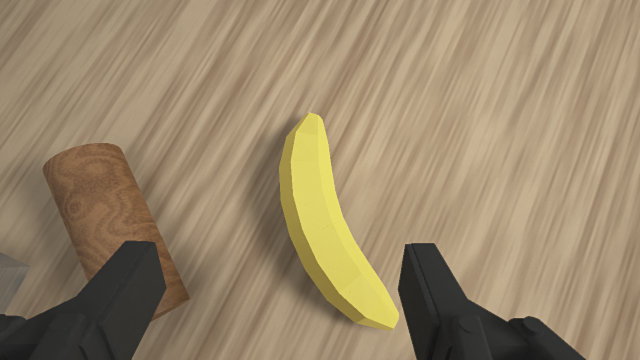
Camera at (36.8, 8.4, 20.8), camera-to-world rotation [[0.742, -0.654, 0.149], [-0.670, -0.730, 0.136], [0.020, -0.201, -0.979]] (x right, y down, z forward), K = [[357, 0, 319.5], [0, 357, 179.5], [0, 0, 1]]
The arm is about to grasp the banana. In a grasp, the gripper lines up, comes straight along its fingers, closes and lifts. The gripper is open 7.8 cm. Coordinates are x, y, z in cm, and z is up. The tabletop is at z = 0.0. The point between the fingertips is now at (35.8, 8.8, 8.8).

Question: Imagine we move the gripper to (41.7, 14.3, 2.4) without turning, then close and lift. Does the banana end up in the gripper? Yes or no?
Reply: No

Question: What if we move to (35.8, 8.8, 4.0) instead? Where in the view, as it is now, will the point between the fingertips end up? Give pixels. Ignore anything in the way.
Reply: (290, 262)

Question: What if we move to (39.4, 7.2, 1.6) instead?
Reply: (364, 238)
